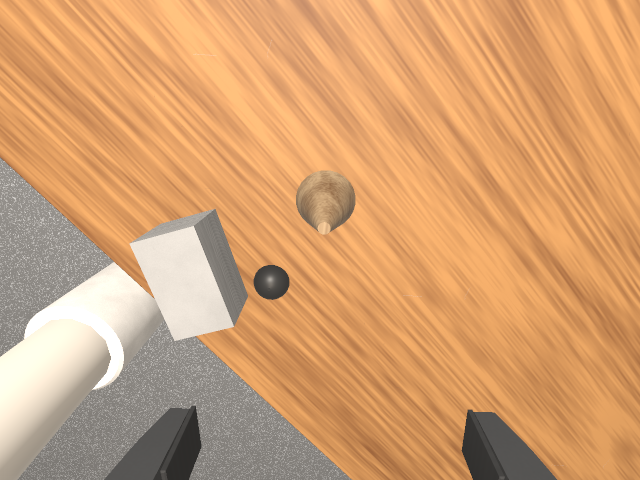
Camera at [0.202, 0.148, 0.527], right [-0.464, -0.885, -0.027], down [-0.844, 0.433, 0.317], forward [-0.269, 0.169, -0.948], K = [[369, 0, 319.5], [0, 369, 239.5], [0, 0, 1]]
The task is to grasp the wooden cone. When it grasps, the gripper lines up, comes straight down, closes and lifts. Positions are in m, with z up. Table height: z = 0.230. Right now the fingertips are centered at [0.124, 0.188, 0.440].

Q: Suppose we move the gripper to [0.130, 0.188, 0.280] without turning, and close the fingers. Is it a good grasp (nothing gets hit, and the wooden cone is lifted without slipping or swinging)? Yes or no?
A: No

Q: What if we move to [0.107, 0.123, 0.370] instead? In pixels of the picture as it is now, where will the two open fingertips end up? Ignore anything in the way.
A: [385, 284] and [557, 284]
